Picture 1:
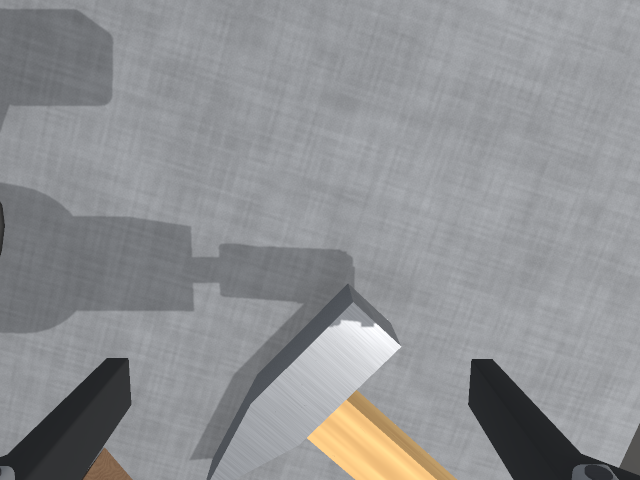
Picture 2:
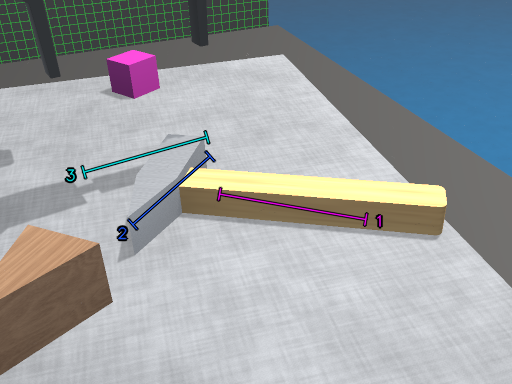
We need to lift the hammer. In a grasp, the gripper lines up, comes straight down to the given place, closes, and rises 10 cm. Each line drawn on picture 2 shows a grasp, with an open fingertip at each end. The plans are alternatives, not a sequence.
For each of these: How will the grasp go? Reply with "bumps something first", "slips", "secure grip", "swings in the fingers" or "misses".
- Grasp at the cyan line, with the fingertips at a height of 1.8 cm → slips
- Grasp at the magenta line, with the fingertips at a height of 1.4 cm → bumps something first
